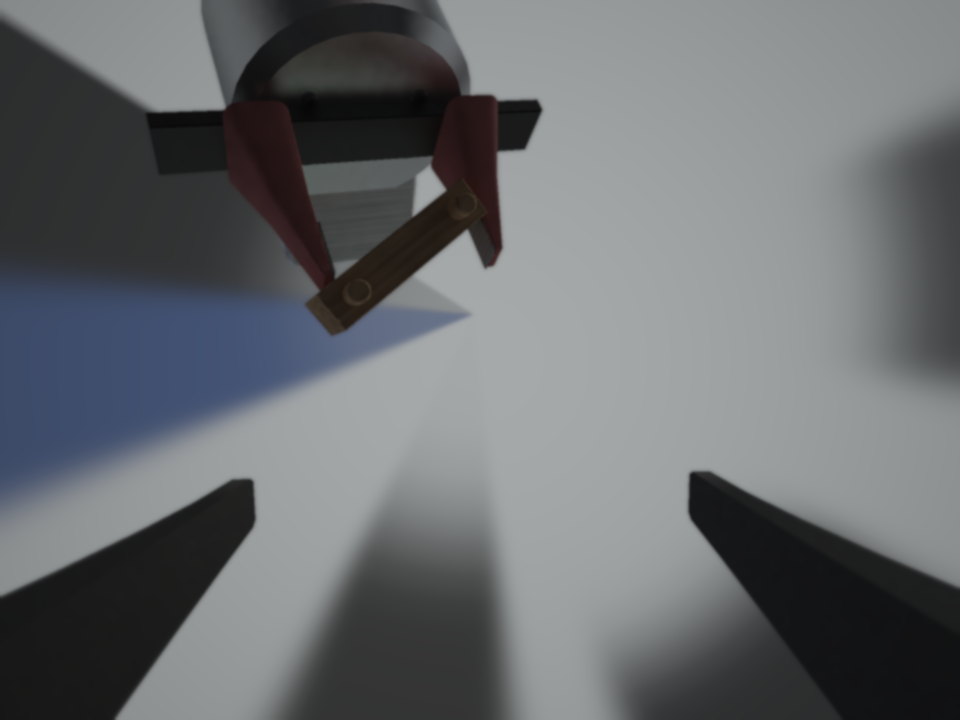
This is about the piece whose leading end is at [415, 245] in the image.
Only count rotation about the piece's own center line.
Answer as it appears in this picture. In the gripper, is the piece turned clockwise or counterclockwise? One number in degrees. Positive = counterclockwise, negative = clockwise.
30
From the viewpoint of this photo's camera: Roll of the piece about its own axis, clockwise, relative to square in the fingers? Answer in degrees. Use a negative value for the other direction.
-30
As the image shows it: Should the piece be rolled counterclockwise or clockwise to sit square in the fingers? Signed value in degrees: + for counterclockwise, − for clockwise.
-30
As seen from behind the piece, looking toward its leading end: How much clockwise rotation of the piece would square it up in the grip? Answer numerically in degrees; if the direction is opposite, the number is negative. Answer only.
-30
